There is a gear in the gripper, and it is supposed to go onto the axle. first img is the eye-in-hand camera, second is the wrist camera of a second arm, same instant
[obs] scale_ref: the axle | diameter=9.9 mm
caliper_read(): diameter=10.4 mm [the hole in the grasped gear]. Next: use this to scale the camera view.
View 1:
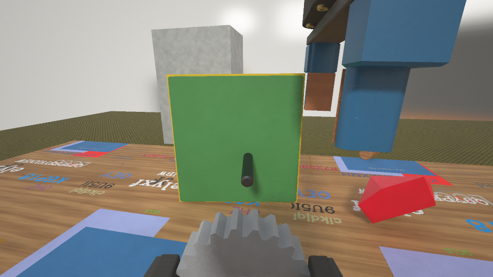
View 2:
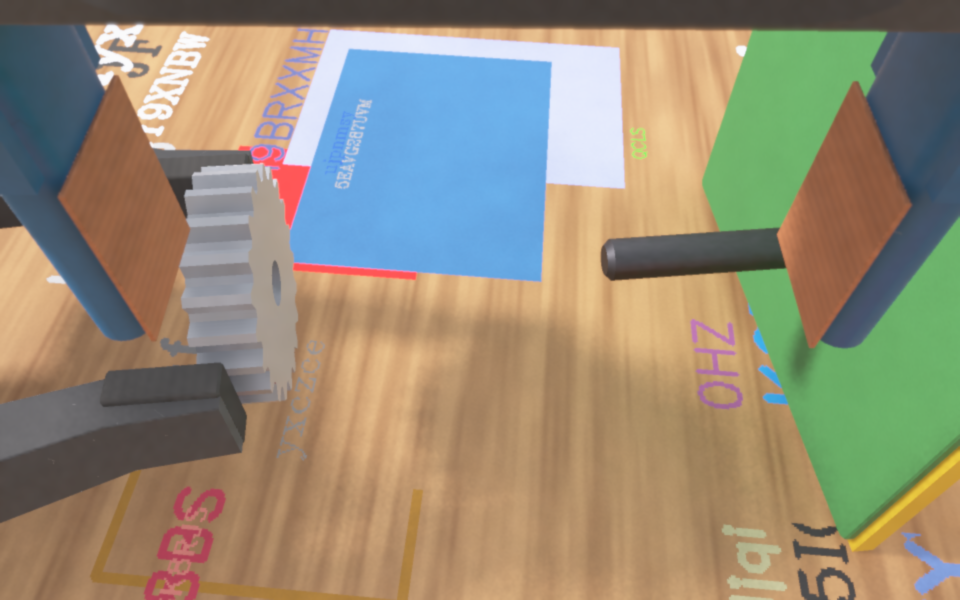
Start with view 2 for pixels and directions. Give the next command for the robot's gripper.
It's lined up and straight, so slide it straight on.
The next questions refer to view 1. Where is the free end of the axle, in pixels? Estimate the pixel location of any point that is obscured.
(247, 182)
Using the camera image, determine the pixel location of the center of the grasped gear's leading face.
(244, 259)
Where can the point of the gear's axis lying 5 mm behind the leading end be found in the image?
(243, 269)
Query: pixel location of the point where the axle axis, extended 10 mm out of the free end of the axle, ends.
(246, 188)
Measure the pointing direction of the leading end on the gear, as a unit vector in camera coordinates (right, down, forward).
[0.02, -0.27, 0.96]
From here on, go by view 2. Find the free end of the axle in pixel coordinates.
(604, 260)
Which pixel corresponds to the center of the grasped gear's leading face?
(276, 283)
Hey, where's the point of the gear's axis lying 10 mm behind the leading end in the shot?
(231, 286)
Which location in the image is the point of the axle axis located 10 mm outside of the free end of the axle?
(561, 263)
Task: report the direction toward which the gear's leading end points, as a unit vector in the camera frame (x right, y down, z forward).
[1.00, -0.07, 0.07]
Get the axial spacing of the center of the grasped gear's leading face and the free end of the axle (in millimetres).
75.3
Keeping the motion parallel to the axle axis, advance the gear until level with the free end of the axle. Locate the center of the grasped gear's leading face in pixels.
(604, 260)
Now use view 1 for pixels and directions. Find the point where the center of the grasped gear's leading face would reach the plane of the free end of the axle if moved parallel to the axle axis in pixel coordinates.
(247, 182)
